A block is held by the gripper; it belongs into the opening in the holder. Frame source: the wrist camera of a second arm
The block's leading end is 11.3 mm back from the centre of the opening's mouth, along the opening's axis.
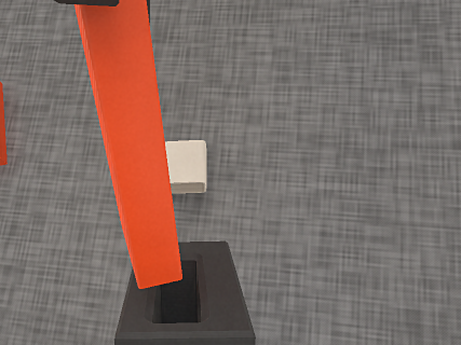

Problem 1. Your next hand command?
Swing the block's back end 6° to the right and 6° away from the viewer, pivoting on its tip. Twist it 14° clockwise, as seen from its back end. Shift the block 8.2 mm to the right. Then slide it straight in.
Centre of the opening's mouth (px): (177, 282)
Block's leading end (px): (148, 249)
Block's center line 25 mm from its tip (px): (133, 166)
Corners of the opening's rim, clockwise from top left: (159, 255), (196, 254), (202, 318), (151, 319)
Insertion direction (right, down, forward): [0.02, 0.90, 0.43]
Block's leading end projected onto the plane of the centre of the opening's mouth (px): (150, 283)
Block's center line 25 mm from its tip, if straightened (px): (143, 163)
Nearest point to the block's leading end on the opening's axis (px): (176, 248)
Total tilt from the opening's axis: 8°
